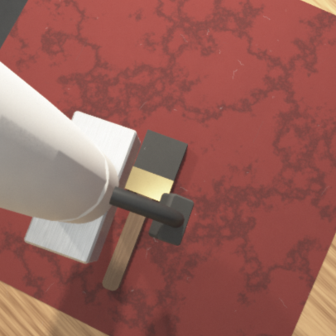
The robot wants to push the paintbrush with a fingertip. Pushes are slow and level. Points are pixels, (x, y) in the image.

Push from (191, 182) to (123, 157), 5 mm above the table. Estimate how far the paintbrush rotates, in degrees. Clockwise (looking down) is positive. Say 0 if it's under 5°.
-37
